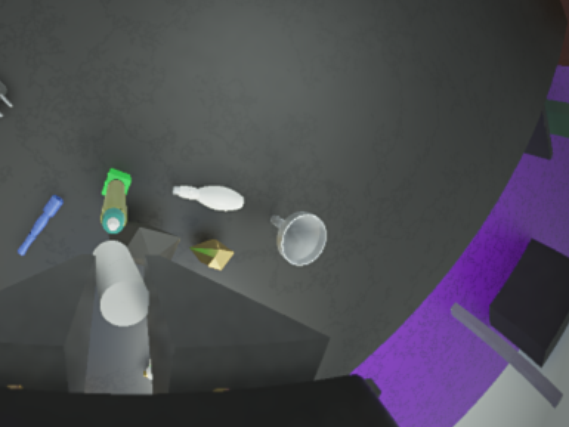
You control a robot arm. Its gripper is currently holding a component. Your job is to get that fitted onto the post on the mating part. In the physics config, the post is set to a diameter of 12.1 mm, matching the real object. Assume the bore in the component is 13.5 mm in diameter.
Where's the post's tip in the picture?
[112, 227]
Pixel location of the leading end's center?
[111, 258]
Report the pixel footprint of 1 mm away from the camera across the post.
1.9
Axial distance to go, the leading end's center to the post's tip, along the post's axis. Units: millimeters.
Hard to tell from this far: probably 15 to 33 mm. A closer look would settle it.
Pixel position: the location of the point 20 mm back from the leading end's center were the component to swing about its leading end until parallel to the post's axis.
[109, 279]
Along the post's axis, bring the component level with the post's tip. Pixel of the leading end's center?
[112, 236]
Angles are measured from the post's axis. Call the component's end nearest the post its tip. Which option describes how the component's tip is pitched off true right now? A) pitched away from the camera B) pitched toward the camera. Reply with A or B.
A
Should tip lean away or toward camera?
toward
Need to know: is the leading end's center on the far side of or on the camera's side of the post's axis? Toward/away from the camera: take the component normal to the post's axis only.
Far side
